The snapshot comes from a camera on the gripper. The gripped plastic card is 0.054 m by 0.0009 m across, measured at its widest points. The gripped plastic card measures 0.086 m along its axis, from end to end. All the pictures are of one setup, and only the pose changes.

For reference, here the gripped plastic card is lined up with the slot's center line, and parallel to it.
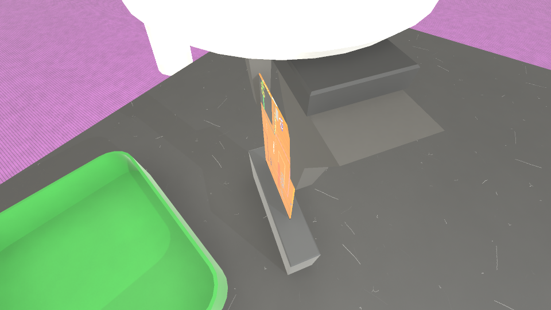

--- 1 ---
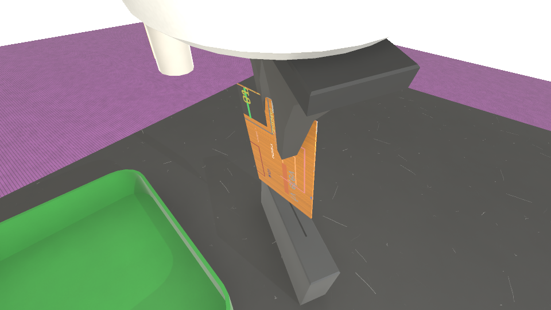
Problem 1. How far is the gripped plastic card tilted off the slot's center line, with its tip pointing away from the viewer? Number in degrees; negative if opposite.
5
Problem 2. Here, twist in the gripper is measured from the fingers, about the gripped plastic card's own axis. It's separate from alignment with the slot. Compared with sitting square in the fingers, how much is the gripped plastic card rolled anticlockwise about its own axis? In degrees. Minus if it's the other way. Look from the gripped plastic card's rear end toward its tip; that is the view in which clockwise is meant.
26
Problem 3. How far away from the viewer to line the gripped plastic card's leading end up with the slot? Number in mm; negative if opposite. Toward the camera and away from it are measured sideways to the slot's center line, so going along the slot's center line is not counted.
1.3
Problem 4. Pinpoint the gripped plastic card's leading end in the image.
[283, 196]
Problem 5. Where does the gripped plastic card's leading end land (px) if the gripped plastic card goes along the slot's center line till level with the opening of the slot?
[282, 205]
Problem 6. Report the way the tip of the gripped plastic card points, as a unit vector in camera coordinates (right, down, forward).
[0.08, 0.68, 0.72]

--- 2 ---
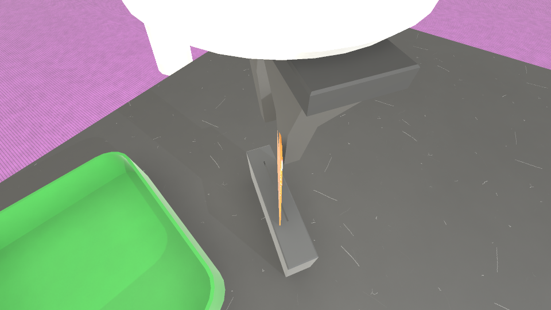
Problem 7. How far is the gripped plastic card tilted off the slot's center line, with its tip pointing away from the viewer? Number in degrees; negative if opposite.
0
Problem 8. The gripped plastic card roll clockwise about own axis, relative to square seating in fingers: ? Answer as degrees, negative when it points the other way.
19
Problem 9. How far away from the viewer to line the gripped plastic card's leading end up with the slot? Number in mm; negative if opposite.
1.7
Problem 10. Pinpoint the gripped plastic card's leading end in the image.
[278, 190]
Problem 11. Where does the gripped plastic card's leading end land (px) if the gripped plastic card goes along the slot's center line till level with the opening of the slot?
[278, 190]
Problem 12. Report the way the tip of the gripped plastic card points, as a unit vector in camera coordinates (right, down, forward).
[0.00, 0.56, 0.83]

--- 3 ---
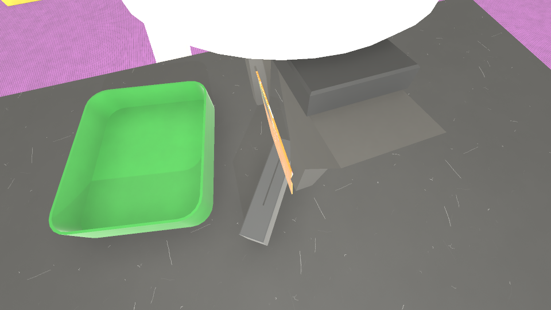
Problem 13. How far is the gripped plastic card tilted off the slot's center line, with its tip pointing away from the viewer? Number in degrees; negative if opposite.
9
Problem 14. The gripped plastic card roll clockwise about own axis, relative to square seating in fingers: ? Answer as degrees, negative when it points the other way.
5
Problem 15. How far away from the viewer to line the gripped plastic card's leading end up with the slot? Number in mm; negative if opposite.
-2.4
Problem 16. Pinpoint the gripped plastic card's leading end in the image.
[281, 162]
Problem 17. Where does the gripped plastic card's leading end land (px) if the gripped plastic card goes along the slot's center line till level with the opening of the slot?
[282, 174]
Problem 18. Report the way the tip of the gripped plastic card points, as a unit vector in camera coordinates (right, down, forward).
[0.06, 0.28, 0.96]
